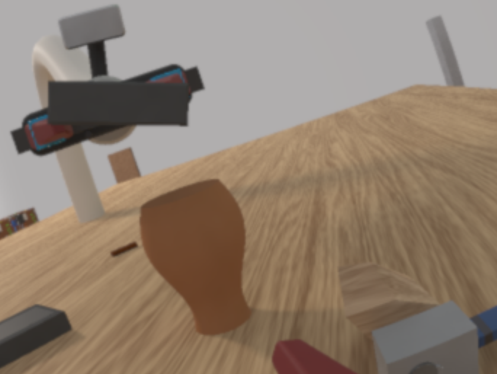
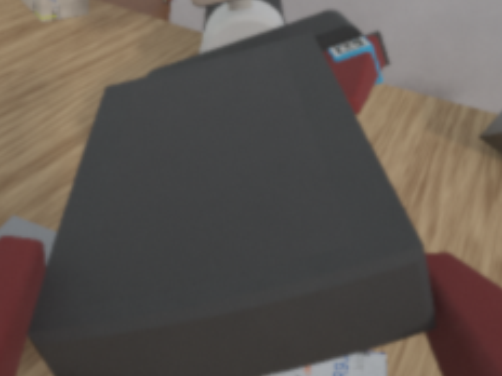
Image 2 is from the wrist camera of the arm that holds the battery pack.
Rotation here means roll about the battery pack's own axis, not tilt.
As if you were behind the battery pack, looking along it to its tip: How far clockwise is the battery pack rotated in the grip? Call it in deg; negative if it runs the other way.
-20
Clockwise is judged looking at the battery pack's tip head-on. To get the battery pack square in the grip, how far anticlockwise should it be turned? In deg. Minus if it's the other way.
+20
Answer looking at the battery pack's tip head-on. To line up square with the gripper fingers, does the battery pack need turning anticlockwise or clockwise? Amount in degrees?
Anticlockwise, 20°
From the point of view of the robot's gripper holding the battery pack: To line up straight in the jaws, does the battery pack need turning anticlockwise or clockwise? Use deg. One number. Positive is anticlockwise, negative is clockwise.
-20
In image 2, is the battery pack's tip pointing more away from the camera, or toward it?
Away
